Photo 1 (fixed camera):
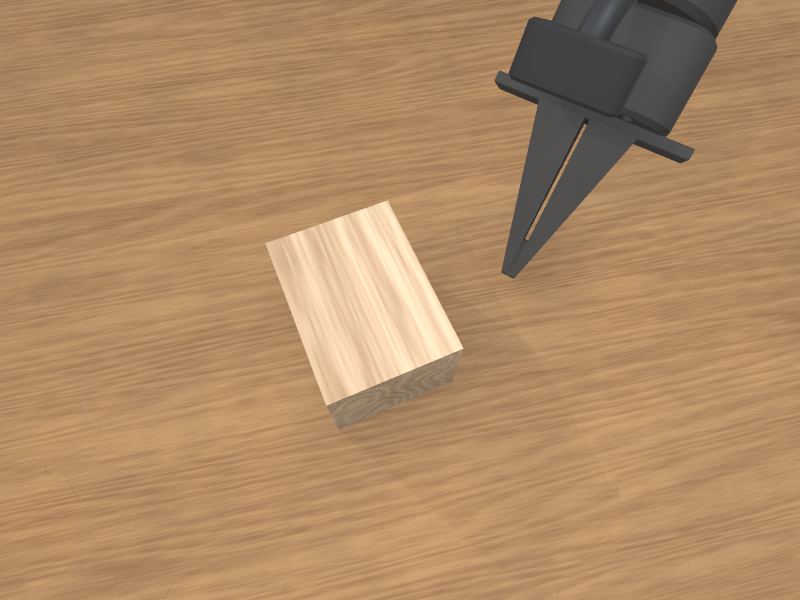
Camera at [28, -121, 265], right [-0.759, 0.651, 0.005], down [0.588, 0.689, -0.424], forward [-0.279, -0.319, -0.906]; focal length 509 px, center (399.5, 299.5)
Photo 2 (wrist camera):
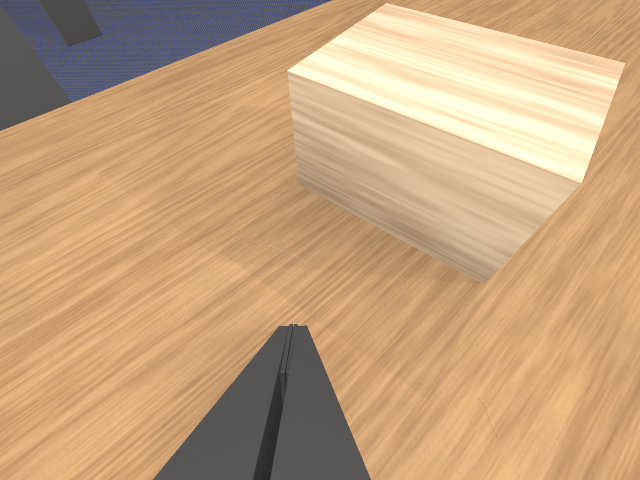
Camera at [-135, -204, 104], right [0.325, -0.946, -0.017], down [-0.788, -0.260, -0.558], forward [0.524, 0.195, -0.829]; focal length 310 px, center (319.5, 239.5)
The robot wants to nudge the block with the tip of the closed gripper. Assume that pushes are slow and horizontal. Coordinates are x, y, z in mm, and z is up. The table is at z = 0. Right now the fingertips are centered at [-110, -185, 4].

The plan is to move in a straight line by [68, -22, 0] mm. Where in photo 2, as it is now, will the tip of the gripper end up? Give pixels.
[401, 201]

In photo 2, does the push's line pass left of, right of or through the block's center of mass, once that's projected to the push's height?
Through it

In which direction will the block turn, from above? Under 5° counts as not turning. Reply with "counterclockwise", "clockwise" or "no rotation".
no rotation

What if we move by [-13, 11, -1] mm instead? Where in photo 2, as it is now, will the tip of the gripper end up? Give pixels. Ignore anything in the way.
[244, 368]
